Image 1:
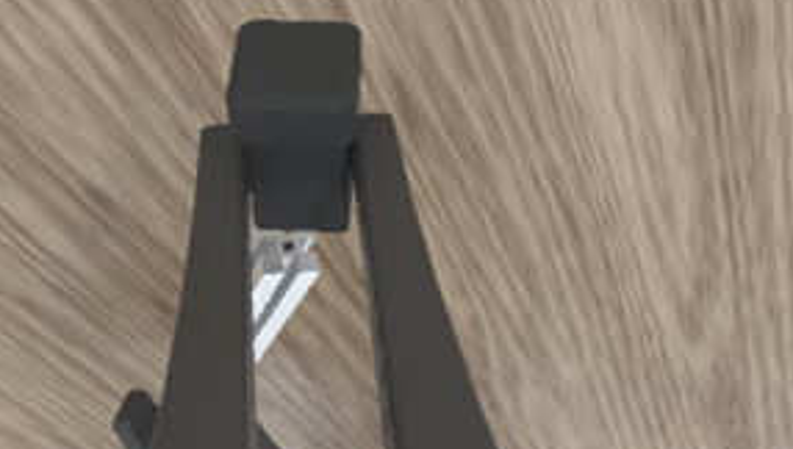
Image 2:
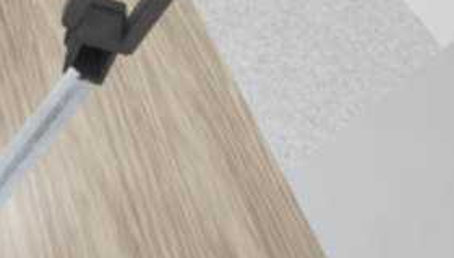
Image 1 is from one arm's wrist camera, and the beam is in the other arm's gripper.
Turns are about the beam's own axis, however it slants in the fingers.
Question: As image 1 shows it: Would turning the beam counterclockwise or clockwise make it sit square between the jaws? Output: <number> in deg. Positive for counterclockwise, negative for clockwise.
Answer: -20
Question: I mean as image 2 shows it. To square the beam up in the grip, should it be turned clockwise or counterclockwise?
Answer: Counterclockwise
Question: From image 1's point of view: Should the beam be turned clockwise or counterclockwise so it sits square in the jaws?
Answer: Clockwise
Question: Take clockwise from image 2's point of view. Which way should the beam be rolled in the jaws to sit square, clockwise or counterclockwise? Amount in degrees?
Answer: Counterclockwise, 20 deg
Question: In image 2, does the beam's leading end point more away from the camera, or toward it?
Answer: Away
